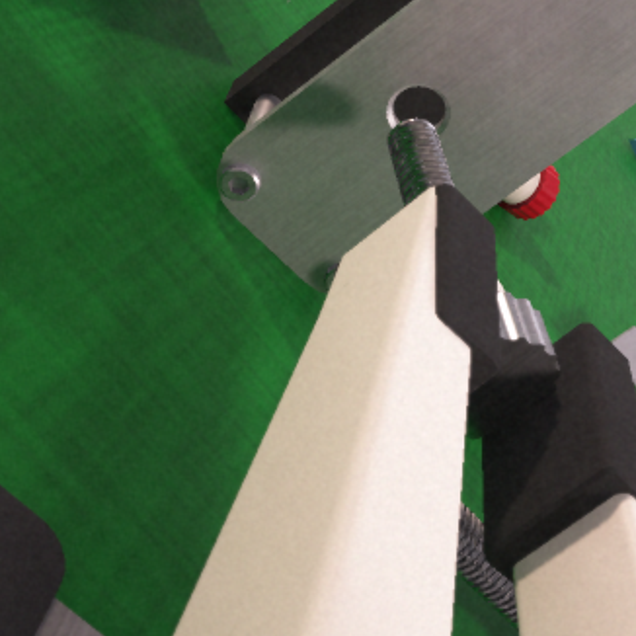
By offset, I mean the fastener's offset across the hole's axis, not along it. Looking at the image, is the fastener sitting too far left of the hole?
Yes
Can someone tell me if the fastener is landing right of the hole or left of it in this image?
It's landing left of it.
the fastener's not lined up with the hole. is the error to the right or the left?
to the left
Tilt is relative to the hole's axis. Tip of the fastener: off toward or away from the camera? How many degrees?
Toward, 12.8°
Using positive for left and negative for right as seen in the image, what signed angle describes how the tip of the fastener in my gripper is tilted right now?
13.4°
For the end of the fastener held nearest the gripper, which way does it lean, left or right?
right
